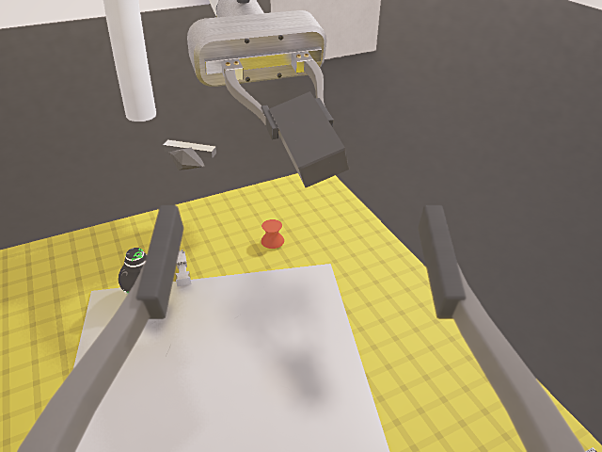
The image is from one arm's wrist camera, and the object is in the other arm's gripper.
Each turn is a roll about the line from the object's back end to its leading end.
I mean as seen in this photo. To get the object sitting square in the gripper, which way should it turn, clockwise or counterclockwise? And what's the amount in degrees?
Clockwise, 18°

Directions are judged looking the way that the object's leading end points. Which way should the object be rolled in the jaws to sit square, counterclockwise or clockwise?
Counterclockwise

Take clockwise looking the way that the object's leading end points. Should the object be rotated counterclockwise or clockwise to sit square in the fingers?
Counterclockwise
